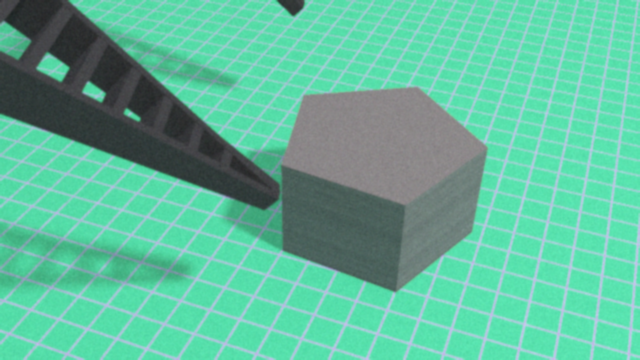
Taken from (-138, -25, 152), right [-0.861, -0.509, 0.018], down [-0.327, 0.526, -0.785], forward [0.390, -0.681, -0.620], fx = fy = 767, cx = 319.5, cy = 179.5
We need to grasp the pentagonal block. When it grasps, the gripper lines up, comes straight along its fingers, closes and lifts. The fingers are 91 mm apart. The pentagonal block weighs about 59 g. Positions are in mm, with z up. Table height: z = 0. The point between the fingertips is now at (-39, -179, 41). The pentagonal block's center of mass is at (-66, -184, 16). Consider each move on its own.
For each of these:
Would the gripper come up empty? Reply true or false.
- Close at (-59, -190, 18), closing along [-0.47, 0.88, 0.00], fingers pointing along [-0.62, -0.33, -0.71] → false
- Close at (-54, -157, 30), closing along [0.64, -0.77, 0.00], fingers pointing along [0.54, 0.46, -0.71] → true
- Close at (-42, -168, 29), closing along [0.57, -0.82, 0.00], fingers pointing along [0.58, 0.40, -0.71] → true
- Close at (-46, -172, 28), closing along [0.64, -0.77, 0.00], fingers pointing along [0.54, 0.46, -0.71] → true
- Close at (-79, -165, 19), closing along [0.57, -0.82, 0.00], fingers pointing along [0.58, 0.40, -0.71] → true
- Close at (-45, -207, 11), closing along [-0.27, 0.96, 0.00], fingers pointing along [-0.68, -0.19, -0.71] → true
